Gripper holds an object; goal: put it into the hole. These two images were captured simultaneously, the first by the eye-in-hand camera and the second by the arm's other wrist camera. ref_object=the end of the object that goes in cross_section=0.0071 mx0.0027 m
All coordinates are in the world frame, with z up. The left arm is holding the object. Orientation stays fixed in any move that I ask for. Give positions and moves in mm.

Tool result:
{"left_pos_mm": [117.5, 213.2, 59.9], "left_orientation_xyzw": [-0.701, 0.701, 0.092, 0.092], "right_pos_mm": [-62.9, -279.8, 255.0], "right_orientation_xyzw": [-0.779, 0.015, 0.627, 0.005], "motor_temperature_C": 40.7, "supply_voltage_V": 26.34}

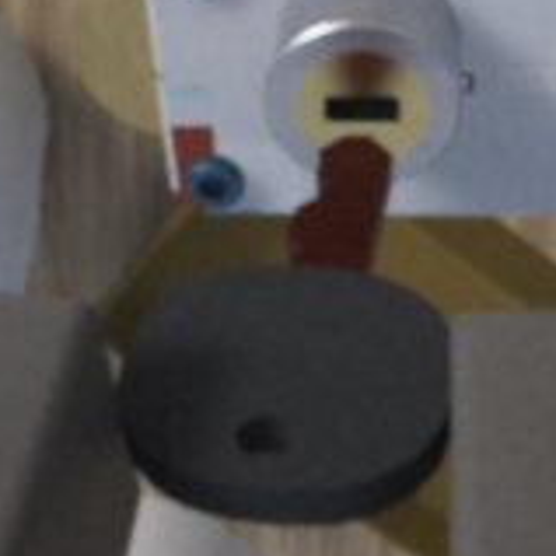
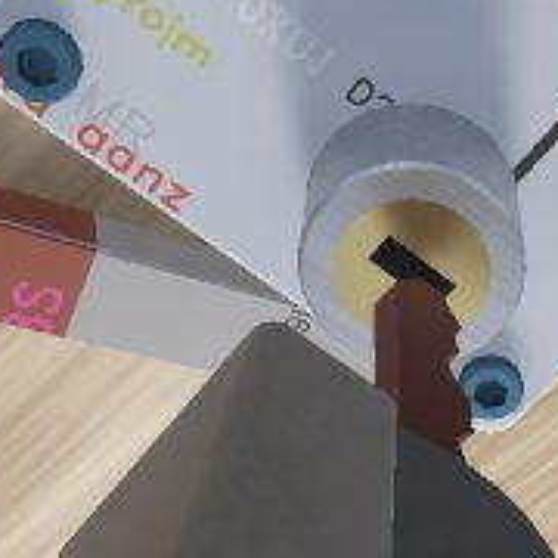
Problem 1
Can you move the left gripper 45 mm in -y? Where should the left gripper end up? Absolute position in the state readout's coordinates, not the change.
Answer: [117.5, 168.2, 59.9]
